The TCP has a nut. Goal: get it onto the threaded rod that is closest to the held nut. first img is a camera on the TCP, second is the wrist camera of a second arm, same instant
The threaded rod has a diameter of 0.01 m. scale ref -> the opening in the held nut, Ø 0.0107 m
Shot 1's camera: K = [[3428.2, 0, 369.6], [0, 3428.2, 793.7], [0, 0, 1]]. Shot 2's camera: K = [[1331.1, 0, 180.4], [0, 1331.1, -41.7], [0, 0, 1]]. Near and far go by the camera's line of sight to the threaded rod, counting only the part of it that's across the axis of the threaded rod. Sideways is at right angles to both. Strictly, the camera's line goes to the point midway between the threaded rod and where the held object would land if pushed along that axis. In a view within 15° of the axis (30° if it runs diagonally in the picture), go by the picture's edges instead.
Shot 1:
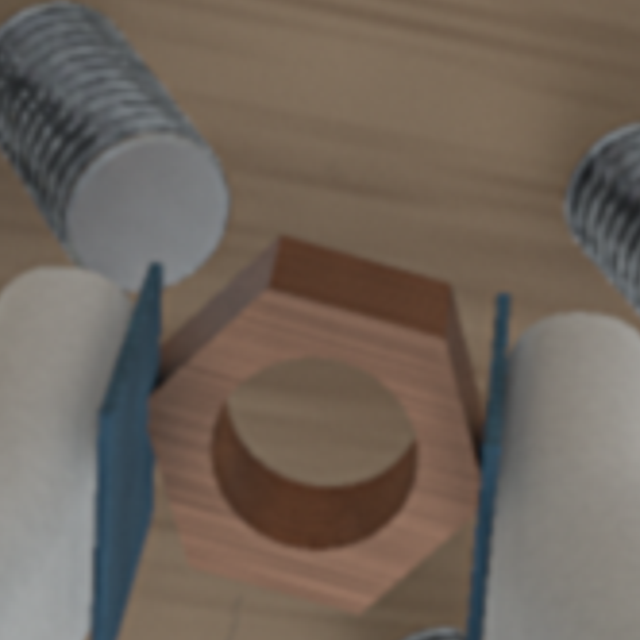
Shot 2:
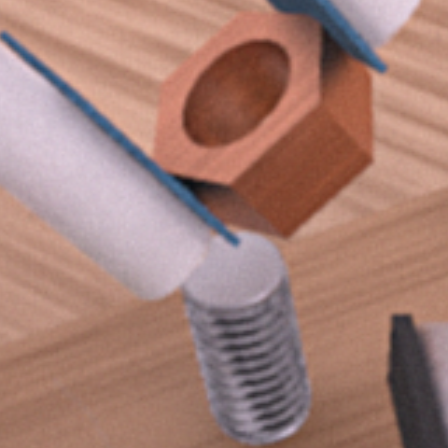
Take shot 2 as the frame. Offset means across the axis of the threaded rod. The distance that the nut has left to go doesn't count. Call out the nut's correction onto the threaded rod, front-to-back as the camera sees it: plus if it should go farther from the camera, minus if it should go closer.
+1.3 mm
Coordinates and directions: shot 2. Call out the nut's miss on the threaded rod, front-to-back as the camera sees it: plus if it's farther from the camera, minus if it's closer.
-1.3 mm
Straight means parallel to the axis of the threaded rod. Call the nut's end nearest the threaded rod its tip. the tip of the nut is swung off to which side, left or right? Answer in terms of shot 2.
right
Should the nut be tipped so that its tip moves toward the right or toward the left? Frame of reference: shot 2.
Its tip should move toward the left.
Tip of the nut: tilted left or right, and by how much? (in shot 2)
Right by 25.9°
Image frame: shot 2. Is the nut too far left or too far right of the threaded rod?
right
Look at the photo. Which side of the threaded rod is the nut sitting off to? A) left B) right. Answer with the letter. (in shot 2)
B
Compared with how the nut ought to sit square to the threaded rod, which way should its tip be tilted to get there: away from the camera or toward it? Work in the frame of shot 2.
Toward it
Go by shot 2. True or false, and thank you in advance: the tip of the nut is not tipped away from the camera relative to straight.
False
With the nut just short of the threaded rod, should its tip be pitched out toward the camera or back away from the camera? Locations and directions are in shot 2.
Out toward the camera
